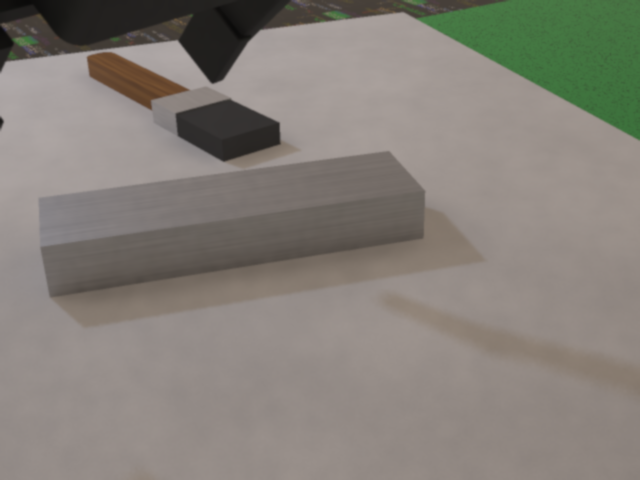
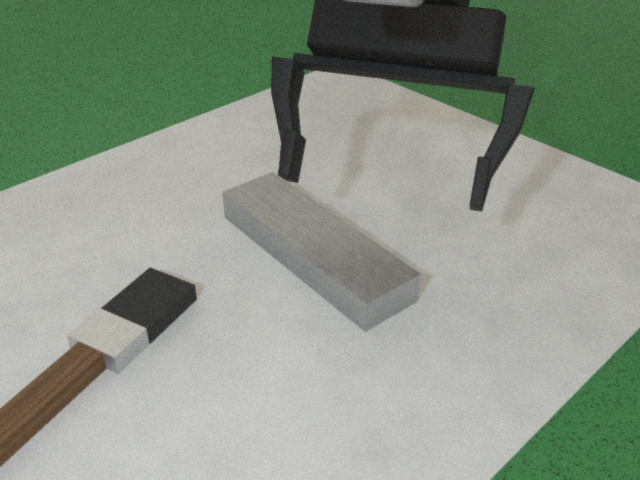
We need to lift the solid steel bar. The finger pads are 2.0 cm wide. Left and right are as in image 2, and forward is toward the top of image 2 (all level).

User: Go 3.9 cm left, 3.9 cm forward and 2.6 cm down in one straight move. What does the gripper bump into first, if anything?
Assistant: Nothing
